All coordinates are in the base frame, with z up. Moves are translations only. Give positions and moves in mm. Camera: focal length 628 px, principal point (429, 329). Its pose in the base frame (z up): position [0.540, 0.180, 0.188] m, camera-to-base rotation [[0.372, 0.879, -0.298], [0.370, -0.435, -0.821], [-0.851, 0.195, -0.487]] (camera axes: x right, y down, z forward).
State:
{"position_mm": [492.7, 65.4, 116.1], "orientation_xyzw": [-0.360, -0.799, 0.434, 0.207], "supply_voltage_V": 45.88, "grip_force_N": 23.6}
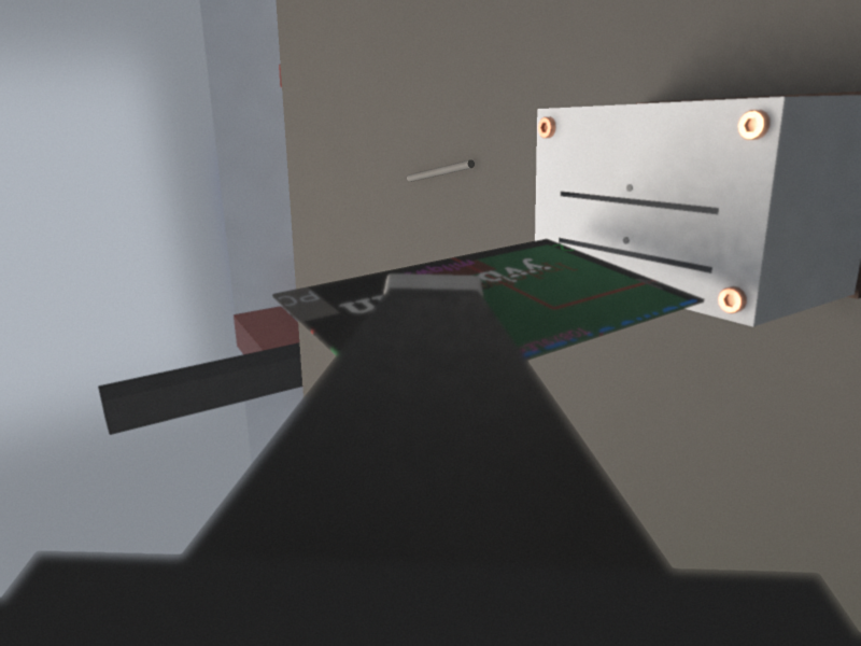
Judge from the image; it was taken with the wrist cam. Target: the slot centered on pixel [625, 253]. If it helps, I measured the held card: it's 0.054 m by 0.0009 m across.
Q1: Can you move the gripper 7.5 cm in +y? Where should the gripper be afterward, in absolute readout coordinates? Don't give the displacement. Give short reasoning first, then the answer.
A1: Now at [492.7, 65.4, 116.1]
Move by [0.0, 75.0, 0.0]
x: 492.7 + 0.0 = 492.7
y: 65.4 + 75.0 = 140.4
z: 116.1 + 0.0 = 116.1
Answer: [492.7, 140.4, 116.1]

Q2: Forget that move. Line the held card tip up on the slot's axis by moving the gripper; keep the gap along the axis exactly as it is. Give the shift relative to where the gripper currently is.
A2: [-4.6, -3.0, 0.0]
